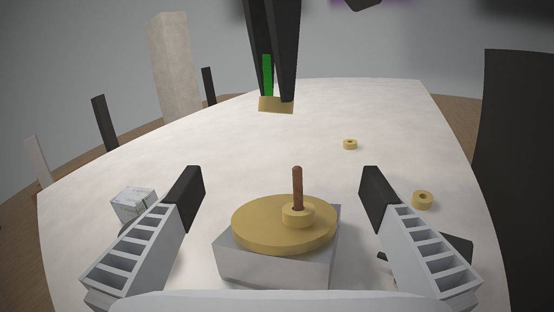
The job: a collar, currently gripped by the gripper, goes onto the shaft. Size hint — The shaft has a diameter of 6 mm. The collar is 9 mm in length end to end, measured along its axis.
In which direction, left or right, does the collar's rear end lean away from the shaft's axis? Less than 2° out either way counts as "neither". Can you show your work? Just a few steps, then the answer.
Leading end at [275, 112]
10 mm back along its center line: [276, 95]
If it were straight, that would be at [274, 95]
The difference has a component of 2.6 px right
At about 1.72 px/mm, that's 2.6 / 1.72 = 1.5 mm
Its rear end leans asin(1.5 / 10) = 9° that way, so its leading end points left
Final answer: right
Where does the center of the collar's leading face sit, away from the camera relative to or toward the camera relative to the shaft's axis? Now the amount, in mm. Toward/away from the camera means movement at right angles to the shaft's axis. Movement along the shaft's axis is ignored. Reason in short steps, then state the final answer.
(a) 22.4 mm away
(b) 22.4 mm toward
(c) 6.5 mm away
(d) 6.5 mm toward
Leading end at [275, 112], shaft at [296, 166]
Gap along the axis ≈ 31.3 mm
Pushed straight on, it lands at [278, 164]
Its miss has a component of 3.0 px away from the camera
Scale that way ≈ 0.46 px/mm
Offset = 3.0 / 0.46 = 6.5 mm
Final answer: c
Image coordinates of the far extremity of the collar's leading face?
[275, 113]
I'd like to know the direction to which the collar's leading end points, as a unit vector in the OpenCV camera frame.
[-0.09, 0.98, 0.17]
